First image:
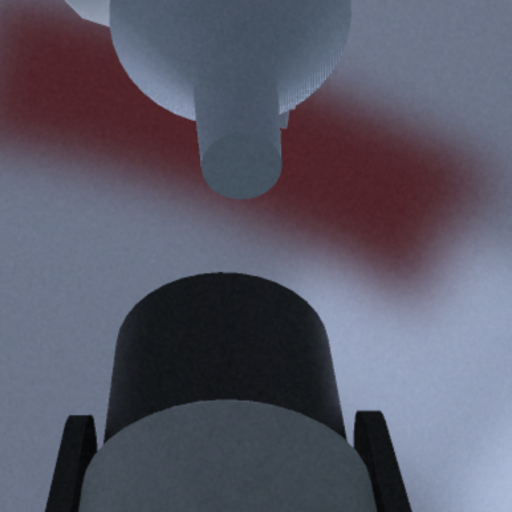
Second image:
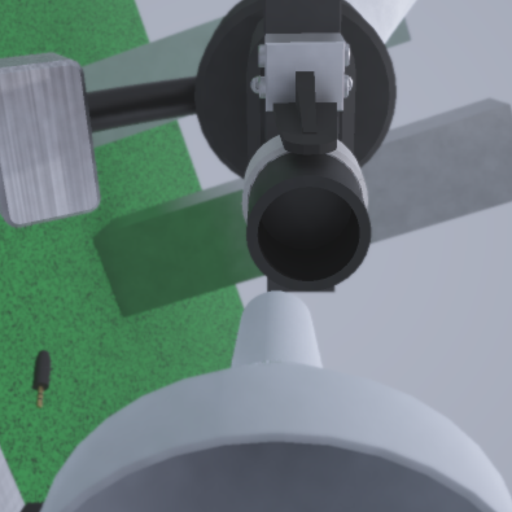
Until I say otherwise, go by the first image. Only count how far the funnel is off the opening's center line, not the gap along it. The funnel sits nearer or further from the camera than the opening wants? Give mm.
Nearer, 7 mm.
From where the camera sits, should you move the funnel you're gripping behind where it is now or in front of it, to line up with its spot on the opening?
Behind
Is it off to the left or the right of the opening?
right
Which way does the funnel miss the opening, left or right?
right
